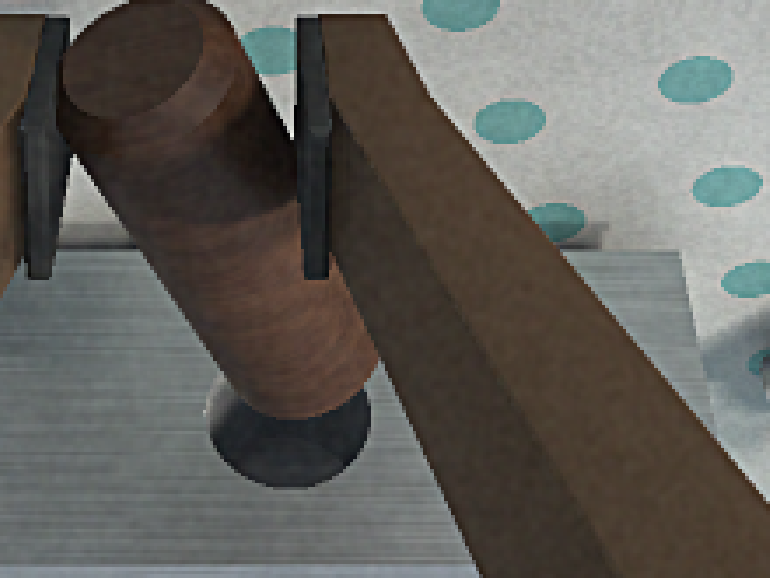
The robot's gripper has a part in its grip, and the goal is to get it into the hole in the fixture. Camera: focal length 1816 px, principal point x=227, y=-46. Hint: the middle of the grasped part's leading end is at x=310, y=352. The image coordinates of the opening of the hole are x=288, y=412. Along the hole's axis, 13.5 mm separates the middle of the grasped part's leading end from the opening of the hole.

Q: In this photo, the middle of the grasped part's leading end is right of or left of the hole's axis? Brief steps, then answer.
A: Tip at x=310, y=352, hole at x=288, y=412
Gap along the axis ≈ 13.5 mm
Pushed straight in, it lands at x=306, y=426
Its miss has a component of 18.5 px right
Scale that way ≈ 10.35 px/mm
Offset = 18.5 / 10.35 = 1.8 mm
Final answer: right

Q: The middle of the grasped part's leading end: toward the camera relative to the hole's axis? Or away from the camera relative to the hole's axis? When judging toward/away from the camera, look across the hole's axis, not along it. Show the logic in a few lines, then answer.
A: Tip at x=310, y=352, hole at x=288, y=412
Gap along the axis ≈ 13.5 mm
Pushed straight in, it lands at x=306, y=426
Its miss has a component of 12.8 px toward the camera
Scale that way ≈ 9.32 px/mm
Offset = 12.8 / 9.32 = 1.4 mm
Final answer: toward

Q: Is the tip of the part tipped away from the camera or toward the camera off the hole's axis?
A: away

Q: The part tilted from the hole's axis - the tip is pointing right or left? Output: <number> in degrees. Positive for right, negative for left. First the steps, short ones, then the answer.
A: Tip at x=310, y=352
30 mm back along its center line: x=199, y=167
If it were straight, that would be at x=323, y=151
The difference has a component of 122.8 px left
At about 12.6 px/mm, that's 122.8 / 12.6 = 9.7 mm
Its back end leans asin(9.7 / 30) = 19° that way, so its tip points right
Final answer: 19

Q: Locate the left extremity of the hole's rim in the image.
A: x=205, y=406

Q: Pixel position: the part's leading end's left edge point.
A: x=252, y=358

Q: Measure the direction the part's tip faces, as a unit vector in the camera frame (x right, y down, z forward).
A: [0.33, 0.64, 0.69]
